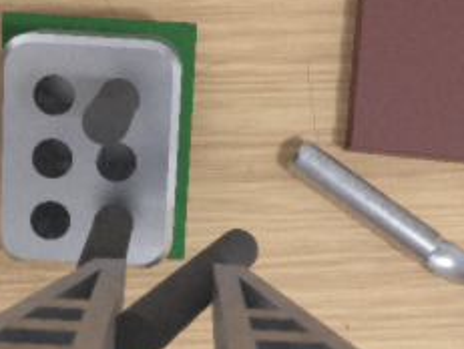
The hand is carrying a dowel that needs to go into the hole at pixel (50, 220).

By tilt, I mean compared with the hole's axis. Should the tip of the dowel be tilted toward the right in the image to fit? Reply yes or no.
no

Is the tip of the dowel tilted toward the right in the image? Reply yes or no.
yes

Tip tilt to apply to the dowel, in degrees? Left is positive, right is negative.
+19°

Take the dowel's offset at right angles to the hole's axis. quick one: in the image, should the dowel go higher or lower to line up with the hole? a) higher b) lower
a

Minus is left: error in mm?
36 mm
